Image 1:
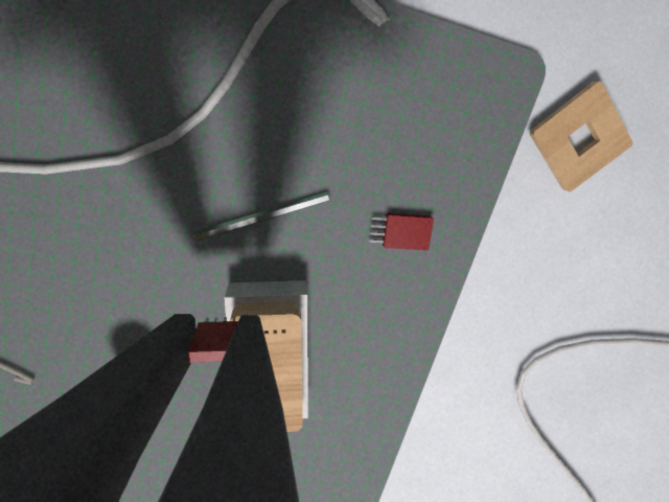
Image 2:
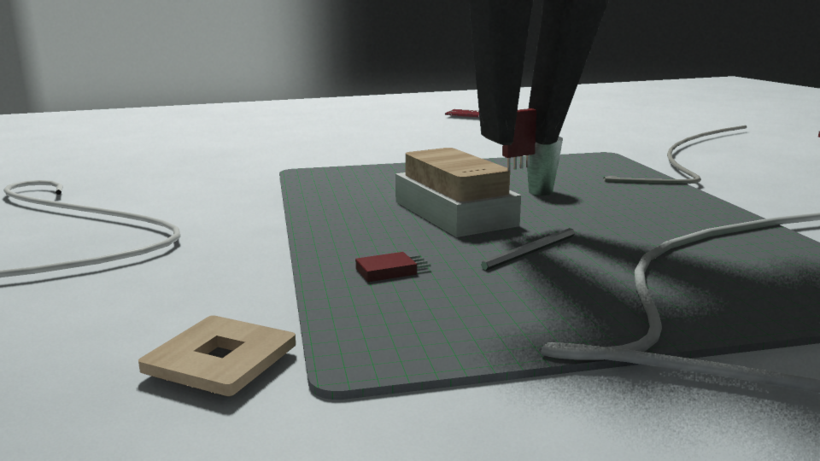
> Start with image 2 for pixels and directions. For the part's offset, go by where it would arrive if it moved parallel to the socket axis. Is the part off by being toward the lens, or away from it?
Away from the lens, 4.7 mm.
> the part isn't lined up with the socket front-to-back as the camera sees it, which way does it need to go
forward, toward the camera
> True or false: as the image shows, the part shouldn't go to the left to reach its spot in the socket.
False
